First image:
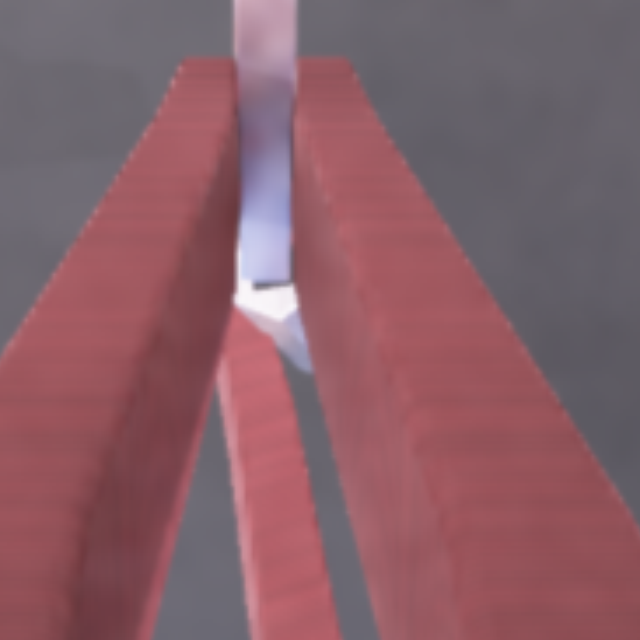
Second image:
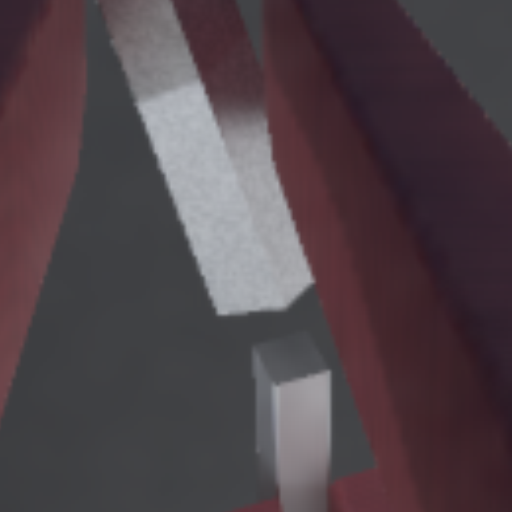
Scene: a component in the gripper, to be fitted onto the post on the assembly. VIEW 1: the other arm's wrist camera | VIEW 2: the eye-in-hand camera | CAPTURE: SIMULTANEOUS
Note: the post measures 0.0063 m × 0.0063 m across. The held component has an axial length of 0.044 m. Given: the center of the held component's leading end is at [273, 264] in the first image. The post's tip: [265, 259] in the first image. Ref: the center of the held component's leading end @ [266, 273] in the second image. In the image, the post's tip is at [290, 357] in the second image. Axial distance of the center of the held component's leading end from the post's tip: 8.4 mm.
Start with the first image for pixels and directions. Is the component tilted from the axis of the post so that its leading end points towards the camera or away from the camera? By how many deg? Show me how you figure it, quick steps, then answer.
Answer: Leading end at [273, 264]
10 mm back along its center line: [289, 283]
If it were straight, that would be at [273, 298]
The difference has a component of 13.3 px away from the camera
At about 6.4 px/mm, that's 13.3 / 6.4 = 2.1 mm
Its rear end leans asin(2.1 / 10) = 12° that way, so its leading end points towards the camera
So: Towards, 12 deg
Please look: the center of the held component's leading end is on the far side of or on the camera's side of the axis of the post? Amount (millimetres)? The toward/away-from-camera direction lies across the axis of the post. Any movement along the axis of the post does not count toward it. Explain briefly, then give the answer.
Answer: The first image: leading end at [273, 264], post at [265, 259]
The second image: leading end at [266, 273], post at [290, 357]
Let g be the gap along the axis, d the offset away from the first image's camera, and s the offset to the right in the first image
s ≈ 1.1 mm
In the first image it looks 0.7 mm out along the axis: 0.48 g - 0.88 d + 0.01 s = 0.7
In the second image it looks 8.4 mm out along the axis: 0.73 g + 0.63 d - 0.25 s = 8.4
Solving: g = 8.5 mm, d = 3.9 mm
So: Far side, 3.9 mm
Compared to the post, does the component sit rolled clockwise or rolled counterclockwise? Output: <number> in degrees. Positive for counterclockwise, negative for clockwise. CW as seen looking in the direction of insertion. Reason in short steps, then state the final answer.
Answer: Across its leading end, its midline runs from [228, 272] to [319, 255]
Matched to the post, that would run from [227, 268] to [320, 259]
So it's rolled about 5° clockwise
So: -5
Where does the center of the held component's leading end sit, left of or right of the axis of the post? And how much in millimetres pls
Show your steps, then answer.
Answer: Leading end at [273, 264], post at [265, 259]
Gap along the axis ≈ 8.4 mm
Pushed straight on, it lands at [273, 232]
Its miss has a component of 8.1 px right
Scale that way ≈ 7.54 px/mm
Offset = 8.1 / 7.54 = 1.1 mm
So: Right, 1.1 mm
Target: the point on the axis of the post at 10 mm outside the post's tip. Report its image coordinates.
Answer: [265, 295]
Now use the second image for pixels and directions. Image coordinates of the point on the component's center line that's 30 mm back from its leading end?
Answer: [175, 29]
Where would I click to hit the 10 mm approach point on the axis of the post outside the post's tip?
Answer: [289, 282]
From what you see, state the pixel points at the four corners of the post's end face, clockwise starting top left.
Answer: [252, 345], [306, 330], [329, 370], [274, 386]
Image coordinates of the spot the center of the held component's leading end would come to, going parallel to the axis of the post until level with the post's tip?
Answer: [268, 336]
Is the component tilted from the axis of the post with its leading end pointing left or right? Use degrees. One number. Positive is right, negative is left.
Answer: +17
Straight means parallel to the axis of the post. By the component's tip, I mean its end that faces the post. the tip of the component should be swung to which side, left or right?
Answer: left
